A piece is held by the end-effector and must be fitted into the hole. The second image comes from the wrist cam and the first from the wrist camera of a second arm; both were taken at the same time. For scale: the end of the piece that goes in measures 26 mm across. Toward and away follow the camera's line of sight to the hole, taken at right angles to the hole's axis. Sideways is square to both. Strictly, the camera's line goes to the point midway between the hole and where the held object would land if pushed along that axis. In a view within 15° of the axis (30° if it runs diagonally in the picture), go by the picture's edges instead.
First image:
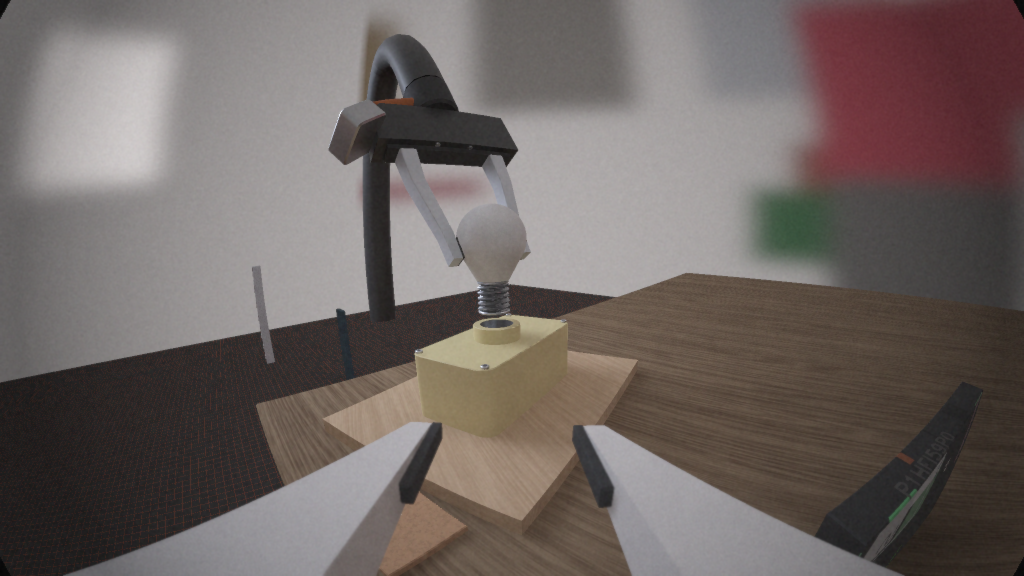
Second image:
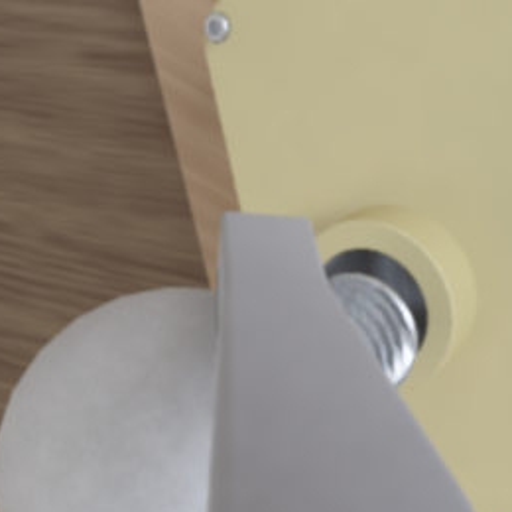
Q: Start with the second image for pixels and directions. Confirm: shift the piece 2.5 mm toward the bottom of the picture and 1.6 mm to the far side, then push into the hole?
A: Not yet. That move goes the wrong way. Move the piece 2.5 mm toward the top of the picture and 1.6 mm to the far side. Then push it straight in.
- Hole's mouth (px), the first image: [496, 323]
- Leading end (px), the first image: [494, 312]
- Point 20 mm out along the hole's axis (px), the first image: [495, 299]
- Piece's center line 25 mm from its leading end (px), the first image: [492, 281]
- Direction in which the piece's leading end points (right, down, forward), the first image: [0.03, 0.99, 0.16]
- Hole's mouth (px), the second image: [367, 312]
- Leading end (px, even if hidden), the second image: [360, 333]
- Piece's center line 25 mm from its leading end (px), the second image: [296, 384]
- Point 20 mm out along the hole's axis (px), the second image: [320, 348]
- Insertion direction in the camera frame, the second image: [0.54, -0.47, 0.70]
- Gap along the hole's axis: 8.9 mm
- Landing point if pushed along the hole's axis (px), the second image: [380, 318]
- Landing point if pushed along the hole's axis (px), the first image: [494, 322]
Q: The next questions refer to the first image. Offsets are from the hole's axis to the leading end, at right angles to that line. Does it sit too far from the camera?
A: Yes.
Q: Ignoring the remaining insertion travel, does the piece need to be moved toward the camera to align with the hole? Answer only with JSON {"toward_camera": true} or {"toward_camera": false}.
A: {"toward_camera": true}
